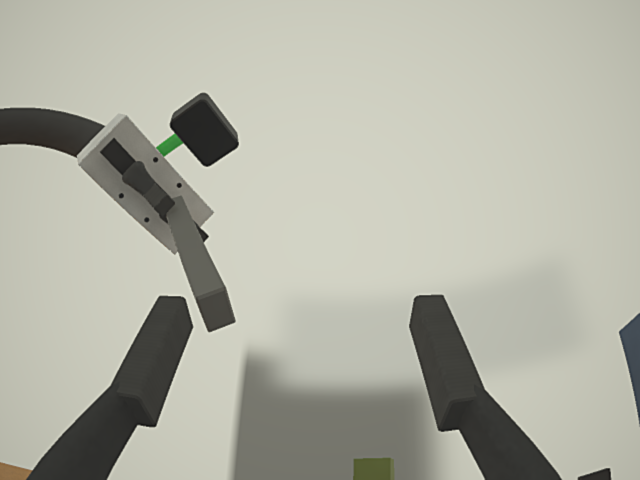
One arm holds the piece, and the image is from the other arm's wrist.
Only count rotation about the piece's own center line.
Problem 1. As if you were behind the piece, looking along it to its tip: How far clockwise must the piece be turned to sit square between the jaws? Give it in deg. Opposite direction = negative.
27
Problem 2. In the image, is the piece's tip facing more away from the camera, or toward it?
Toward
